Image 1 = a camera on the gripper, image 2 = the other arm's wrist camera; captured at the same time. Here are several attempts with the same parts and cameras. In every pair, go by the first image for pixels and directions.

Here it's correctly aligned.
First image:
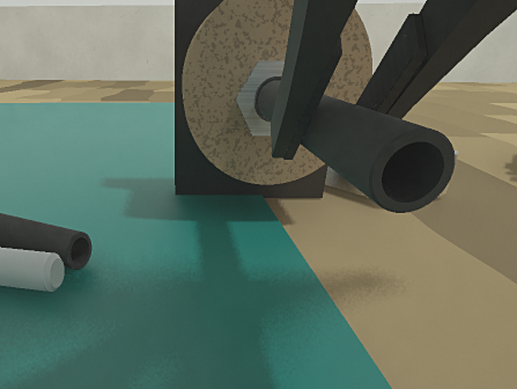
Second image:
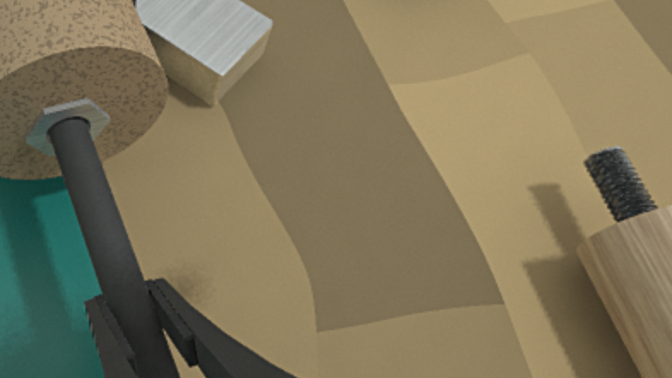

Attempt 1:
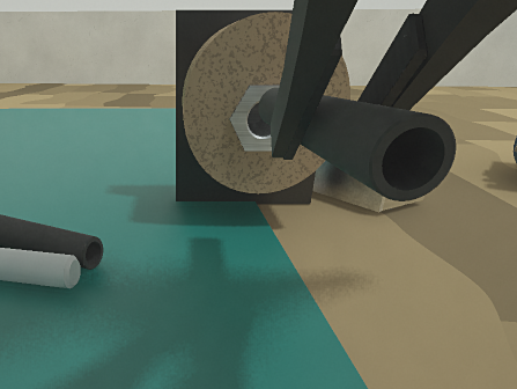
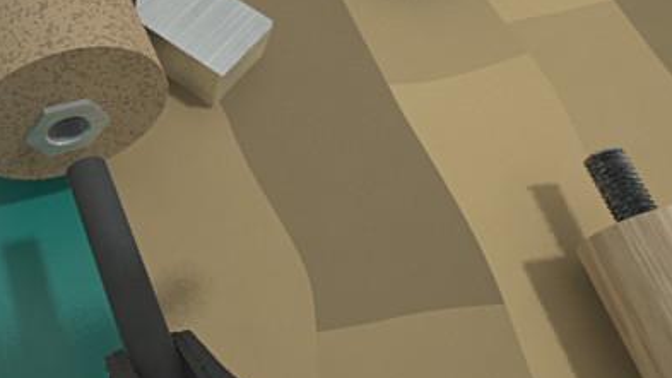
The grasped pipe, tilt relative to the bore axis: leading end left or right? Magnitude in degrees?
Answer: 0°
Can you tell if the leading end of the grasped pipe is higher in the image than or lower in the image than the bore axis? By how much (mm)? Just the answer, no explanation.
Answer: Higher, 4.9 mm
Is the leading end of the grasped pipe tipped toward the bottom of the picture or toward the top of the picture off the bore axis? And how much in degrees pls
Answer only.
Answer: Down, 2°
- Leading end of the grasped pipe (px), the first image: (275, 106)
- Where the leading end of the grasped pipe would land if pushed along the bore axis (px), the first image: (266, 101)
